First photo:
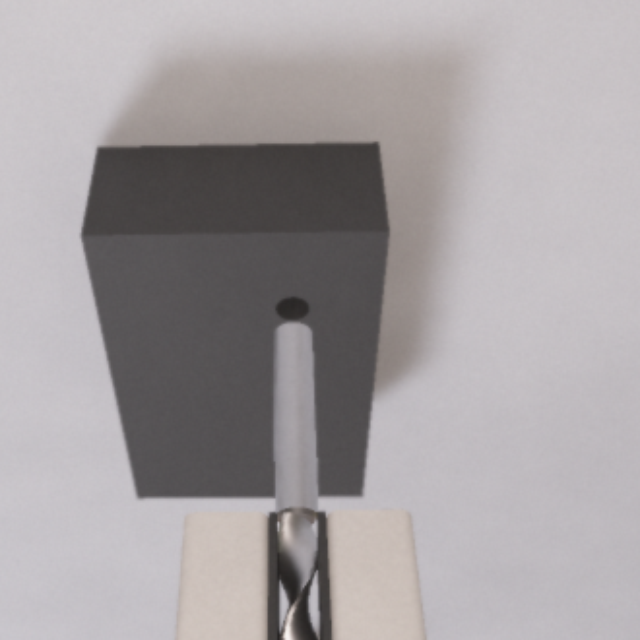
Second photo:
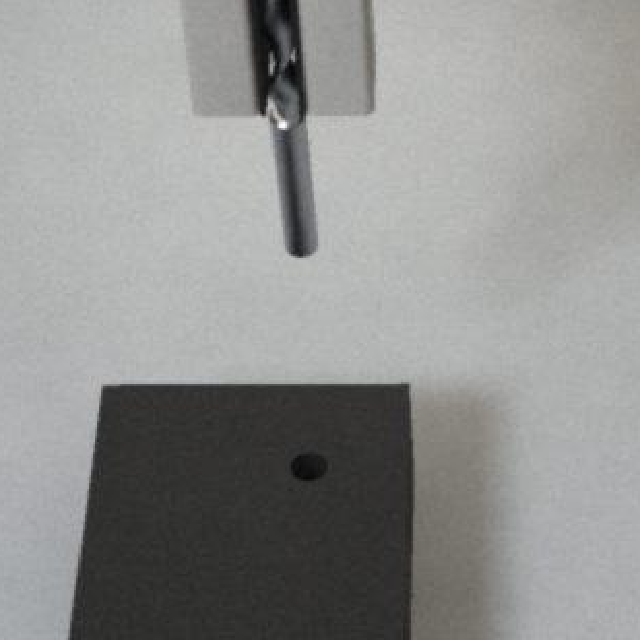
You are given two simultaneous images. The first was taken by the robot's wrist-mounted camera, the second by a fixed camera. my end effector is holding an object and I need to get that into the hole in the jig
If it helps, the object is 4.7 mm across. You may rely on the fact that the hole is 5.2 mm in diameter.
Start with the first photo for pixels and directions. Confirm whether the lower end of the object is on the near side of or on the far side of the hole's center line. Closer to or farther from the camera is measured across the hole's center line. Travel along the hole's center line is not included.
near side
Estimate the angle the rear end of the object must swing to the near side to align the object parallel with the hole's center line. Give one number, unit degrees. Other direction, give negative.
4
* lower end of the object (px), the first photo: (292, 331)
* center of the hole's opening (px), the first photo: (292, 308)
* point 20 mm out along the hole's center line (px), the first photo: (294, 413)
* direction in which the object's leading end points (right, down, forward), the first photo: [0.01, -0.79, 0.61]
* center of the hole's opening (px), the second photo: (309, 467)
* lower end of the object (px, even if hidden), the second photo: (301, 247)
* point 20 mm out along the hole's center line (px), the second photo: (298, 369)
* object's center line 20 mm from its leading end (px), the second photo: (290, 144)
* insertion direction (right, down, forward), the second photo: [-0.03, 0.62, 0.79]
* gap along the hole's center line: 2.27 cm
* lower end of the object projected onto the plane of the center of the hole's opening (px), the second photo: (312, 360)
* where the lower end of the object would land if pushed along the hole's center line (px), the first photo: (290, 208)
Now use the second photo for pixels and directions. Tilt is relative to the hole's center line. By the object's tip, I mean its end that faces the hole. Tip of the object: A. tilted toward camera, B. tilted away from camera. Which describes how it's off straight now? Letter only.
B
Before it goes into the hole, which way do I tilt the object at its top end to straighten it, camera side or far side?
Far side
